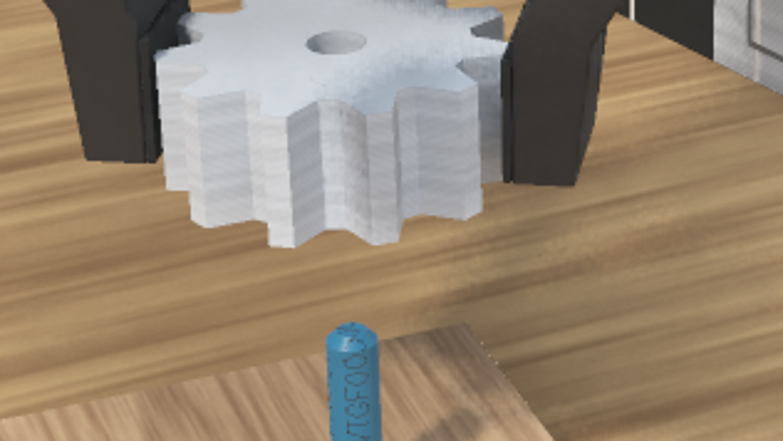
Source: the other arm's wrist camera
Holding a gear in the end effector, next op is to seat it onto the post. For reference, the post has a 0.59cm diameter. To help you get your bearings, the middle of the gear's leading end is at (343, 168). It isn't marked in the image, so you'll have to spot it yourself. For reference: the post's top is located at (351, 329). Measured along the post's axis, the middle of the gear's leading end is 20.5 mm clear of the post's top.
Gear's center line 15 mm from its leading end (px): (336, 45)
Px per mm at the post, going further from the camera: 4.3
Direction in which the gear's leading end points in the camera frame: [-0.04, 0.91, 0.41]
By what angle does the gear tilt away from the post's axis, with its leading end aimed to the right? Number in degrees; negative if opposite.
1
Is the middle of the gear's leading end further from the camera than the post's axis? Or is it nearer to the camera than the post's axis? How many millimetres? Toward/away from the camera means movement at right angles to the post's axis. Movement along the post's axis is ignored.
0 mm
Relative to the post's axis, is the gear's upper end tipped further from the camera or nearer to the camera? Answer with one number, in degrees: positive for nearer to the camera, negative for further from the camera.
0
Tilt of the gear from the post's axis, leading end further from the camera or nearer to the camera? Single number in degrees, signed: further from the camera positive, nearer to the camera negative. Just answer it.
0
